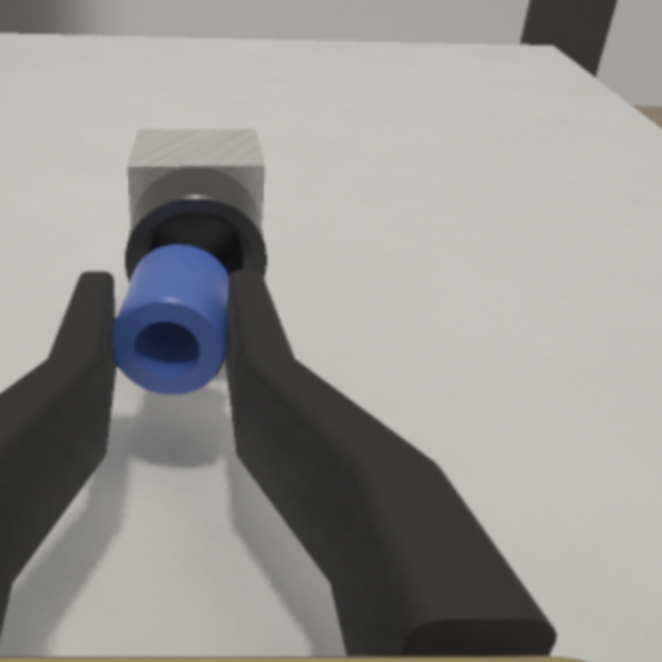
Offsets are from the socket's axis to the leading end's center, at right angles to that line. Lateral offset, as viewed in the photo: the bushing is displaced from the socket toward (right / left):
Left
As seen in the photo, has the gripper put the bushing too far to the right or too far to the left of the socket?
It has put it too far to the left.
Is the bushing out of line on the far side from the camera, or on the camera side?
On the far side from the camera, 2 mm.
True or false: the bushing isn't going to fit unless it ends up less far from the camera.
True
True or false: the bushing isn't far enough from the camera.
False
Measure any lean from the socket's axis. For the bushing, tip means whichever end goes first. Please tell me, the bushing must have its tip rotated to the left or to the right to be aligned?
To the left.
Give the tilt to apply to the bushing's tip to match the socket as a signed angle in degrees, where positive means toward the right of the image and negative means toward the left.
-5°
